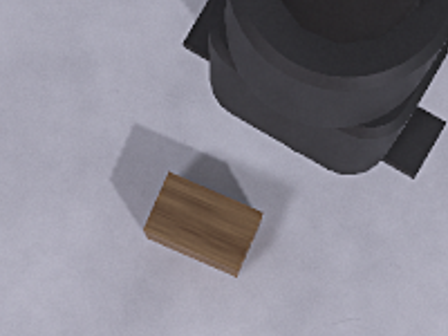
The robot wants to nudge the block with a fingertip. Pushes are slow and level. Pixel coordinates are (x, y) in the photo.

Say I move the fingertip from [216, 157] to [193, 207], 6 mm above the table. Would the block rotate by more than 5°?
Yes.

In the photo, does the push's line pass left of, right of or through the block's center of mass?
Left of it

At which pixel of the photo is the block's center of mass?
[203, 225]
